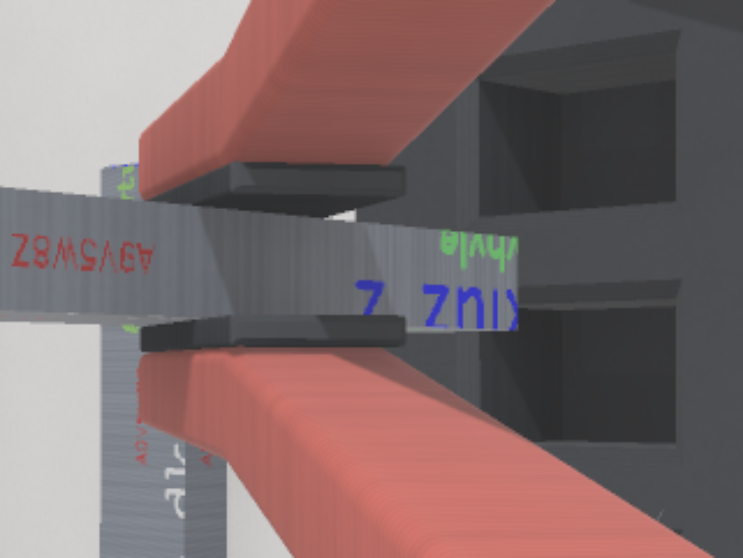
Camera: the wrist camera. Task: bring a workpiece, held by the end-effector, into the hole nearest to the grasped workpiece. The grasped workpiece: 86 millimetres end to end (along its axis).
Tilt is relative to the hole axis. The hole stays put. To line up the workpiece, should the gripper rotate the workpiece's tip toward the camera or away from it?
Rotate the tip 2° toward the camera.
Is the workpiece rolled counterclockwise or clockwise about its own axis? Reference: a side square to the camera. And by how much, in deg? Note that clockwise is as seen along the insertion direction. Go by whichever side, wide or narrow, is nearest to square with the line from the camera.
5° counterclockwise
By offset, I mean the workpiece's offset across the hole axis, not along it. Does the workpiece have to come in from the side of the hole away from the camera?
No
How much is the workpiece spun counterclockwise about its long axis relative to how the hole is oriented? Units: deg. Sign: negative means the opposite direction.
0
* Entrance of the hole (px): (563, 374)
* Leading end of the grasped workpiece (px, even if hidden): (440, 287)
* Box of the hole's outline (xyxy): [469, 298, 666, 449]
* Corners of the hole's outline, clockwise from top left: (469, 305), (666, 298), (666, 449), (469, 444)
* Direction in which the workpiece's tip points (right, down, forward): [0.70, 0.00, 0.71]
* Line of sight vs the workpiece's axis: 36°
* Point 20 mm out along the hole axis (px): (434, 373)
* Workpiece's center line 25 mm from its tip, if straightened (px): (247, 276)
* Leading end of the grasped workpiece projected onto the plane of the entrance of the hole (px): (576, 294)
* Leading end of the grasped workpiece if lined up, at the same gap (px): (428, 373)
